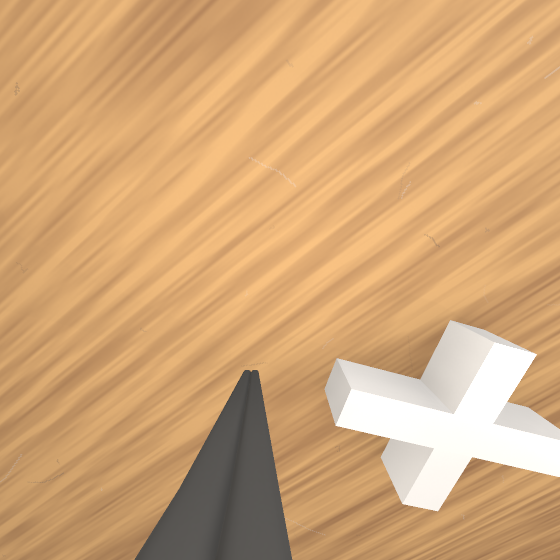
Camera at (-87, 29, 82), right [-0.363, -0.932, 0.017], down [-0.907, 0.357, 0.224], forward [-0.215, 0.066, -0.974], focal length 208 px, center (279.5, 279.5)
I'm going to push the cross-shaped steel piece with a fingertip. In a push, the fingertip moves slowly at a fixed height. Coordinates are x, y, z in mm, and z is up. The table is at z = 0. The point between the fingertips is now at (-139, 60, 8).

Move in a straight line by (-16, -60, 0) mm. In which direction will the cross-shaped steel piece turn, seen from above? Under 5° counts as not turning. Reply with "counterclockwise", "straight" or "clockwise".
clockwise

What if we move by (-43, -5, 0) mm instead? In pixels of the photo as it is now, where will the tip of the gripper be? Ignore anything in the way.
(298, 454)

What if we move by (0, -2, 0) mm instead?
(255, 381)
